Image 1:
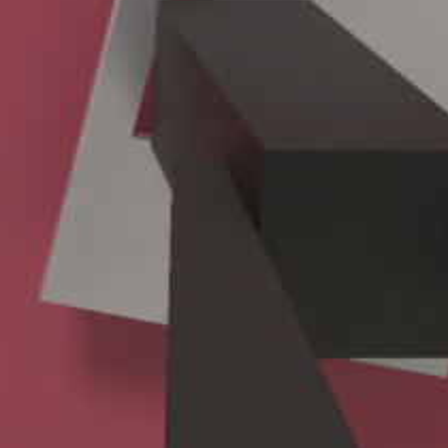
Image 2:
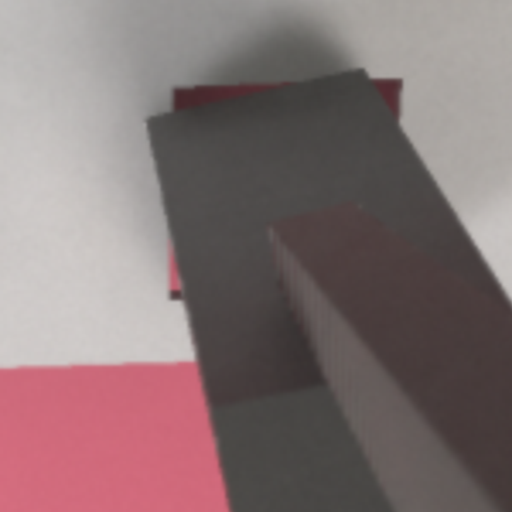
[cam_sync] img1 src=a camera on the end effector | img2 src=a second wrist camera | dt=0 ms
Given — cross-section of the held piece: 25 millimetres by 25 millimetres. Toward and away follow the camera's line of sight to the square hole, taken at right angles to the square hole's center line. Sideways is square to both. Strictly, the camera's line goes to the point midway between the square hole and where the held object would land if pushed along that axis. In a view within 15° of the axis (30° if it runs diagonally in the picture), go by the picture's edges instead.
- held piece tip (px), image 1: [228, 73]
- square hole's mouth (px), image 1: [226, 79]
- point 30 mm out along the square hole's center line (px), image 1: [261, 138]
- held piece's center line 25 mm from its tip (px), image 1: [259, 114]
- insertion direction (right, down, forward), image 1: [-0.01, -0.37, 0.93]
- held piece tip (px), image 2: [272, 195]
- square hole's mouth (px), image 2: [282, 192]
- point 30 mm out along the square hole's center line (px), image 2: [330, 278]
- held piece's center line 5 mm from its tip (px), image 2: [277, 208]
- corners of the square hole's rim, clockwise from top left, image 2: [172, 87], [402, 77], [388, 293], [168, 300]
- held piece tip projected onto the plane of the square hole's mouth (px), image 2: [271, 193]
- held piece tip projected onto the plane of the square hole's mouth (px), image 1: [227, 72]
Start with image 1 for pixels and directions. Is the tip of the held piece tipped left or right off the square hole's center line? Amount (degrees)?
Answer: 1.6° left
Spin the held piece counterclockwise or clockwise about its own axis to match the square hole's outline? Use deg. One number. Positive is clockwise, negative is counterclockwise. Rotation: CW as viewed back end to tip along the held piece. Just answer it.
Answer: 12.0
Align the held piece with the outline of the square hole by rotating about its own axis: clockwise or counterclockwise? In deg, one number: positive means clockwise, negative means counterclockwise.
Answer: 12.0
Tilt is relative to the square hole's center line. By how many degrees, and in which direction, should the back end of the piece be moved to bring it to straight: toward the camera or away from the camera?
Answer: 1.7°, away from the camera
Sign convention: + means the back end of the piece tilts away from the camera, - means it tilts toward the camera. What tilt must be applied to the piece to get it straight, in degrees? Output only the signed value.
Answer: +1.7
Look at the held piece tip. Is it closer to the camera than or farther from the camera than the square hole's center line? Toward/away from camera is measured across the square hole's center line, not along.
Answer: closer
